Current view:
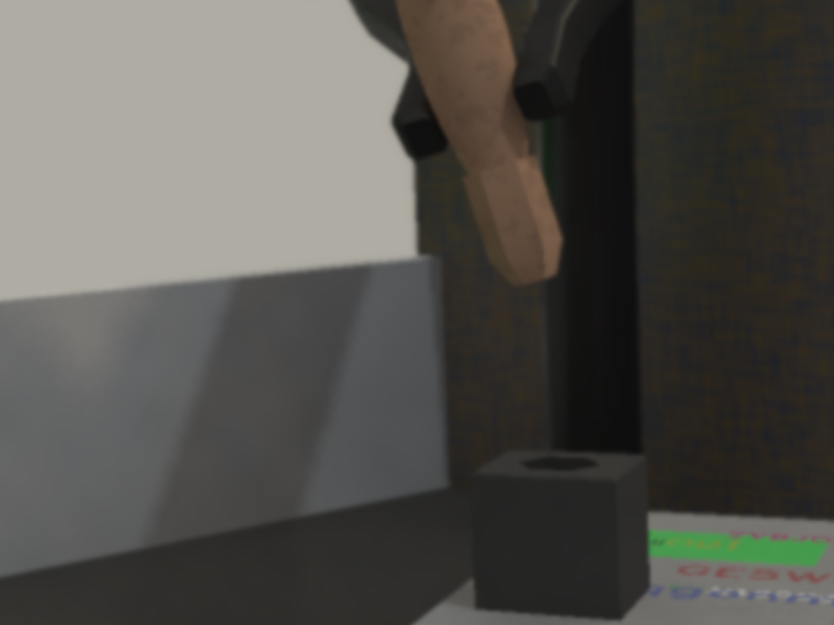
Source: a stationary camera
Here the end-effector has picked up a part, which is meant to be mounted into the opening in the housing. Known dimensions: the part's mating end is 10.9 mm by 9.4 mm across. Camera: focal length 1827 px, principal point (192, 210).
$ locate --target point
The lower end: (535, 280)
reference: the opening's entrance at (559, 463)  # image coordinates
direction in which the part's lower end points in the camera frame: [0.30, 0.95, -0.02]
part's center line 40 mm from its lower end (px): (451, 19)
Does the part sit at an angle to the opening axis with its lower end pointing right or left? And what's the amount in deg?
right, 15°
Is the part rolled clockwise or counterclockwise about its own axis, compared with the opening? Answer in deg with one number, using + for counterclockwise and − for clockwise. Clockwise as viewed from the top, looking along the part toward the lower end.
15
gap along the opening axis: 28.5 mm
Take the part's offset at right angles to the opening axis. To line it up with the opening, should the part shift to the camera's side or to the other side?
the other side
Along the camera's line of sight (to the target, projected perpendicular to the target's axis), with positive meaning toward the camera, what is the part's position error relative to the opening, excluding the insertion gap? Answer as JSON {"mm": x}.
{"mm": 8.5}
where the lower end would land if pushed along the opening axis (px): (542, 474)
